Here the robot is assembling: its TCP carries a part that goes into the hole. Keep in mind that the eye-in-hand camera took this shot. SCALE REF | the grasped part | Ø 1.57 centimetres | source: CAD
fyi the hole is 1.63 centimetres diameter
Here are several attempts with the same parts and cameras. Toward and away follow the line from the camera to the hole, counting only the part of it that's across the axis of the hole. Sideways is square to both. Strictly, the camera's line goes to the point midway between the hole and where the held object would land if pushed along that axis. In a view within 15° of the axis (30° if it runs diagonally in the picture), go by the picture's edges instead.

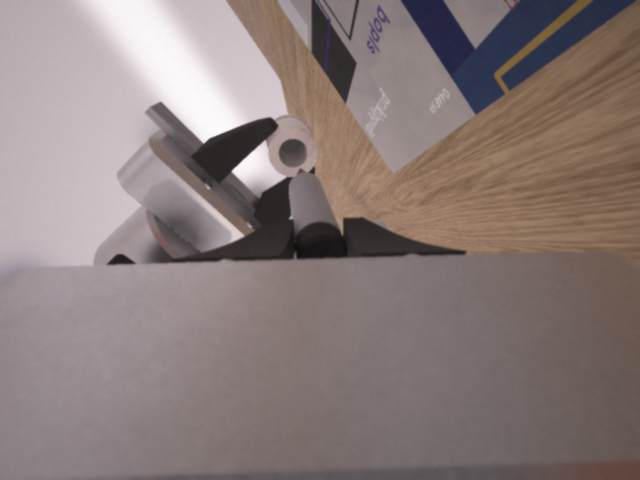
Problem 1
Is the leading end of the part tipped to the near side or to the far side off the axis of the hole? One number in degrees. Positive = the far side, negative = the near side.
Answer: 2

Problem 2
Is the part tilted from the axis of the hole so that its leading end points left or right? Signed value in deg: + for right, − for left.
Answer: 1

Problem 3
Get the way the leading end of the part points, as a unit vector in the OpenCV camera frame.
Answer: [-0.12, -0.45, 0.89]

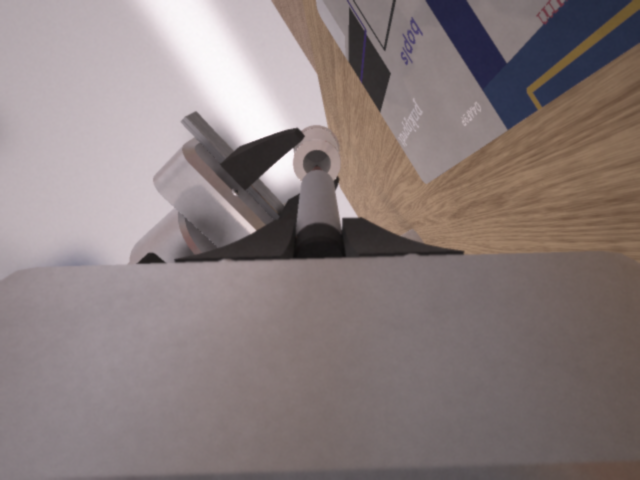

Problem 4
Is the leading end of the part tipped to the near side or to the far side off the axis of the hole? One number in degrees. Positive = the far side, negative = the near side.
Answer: 0

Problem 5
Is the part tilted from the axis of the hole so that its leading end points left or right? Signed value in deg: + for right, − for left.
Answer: 0

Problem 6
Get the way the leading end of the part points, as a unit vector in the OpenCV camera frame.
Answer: [-0.02, -0.47, 0.88]

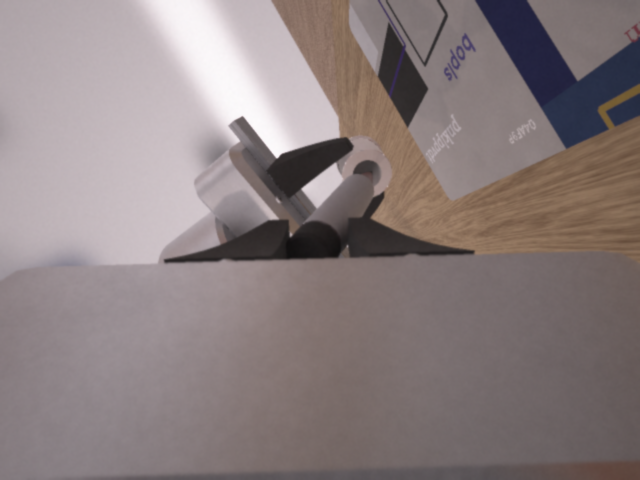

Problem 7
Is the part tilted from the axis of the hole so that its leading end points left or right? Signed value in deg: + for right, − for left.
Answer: 16

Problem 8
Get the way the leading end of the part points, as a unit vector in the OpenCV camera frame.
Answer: [0.32, -0.42, 0.85]

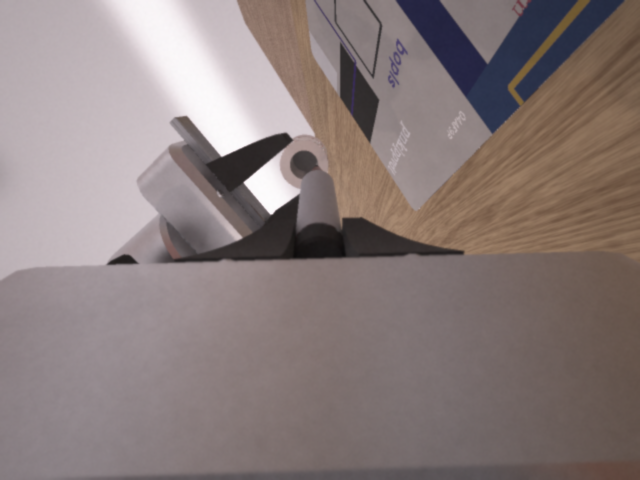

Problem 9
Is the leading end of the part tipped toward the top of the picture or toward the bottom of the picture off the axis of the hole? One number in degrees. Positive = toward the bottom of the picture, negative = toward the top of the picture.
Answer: -9

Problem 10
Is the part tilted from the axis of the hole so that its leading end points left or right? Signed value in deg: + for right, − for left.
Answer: 1

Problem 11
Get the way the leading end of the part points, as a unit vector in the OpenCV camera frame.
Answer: [-0.02, -0.47, 0.88]

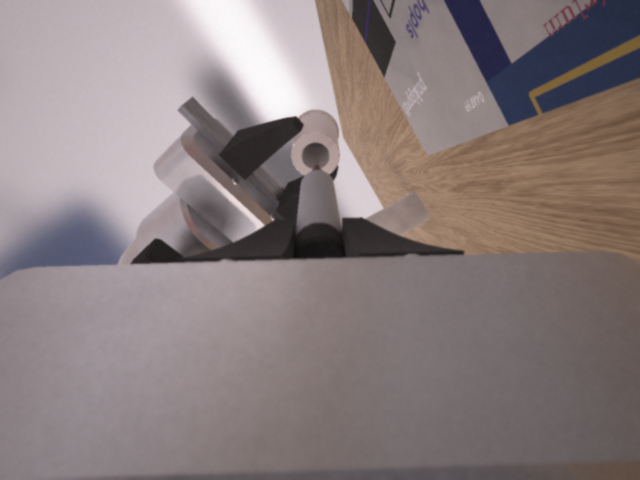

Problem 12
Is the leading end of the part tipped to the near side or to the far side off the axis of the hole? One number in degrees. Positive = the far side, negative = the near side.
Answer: 9

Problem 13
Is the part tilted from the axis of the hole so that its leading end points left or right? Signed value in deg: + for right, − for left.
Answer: 0

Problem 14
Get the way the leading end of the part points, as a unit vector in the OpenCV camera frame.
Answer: [-0.02, -0.47, 0.88]

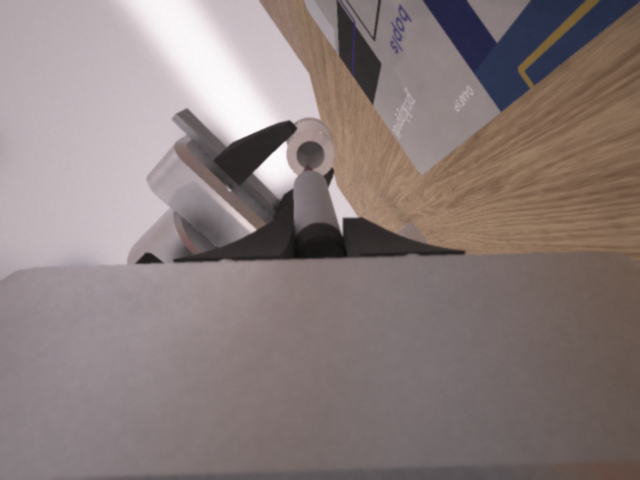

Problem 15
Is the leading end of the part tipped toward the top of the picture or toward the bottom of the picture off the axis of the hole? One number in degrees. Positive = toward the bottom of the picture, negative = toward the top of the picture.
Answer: 0

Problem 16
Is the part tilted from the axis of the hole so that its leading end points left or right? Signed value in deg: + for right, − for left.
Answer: -2

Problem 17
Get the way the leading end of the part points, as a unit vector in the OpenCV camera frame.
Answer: [-0.07, -0.47, 0.88]

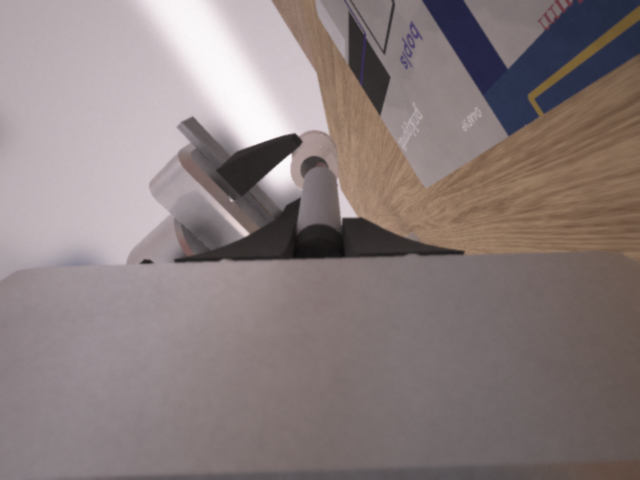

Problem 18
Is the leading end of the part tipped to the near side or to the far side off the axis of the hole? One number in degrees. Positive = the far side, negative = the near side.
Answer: -2

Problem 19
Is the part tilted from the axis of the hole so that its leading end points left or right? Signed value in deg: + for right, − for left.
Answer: 1

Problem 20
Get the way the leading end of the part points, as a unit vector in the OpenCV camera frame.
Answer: [0.01, -0.50, 0.87]

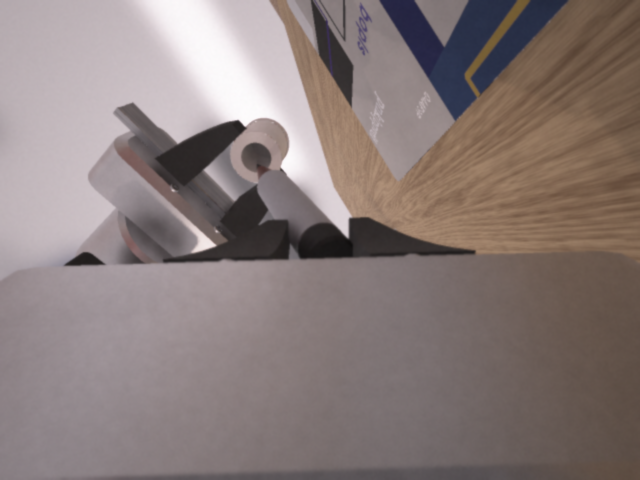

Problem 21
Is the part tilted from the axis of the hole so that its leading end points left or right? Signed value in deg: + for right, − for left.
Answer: -18

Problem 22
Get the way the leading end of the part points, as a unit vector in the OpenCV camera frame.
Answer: [-0.37, -0.46, 0.81]
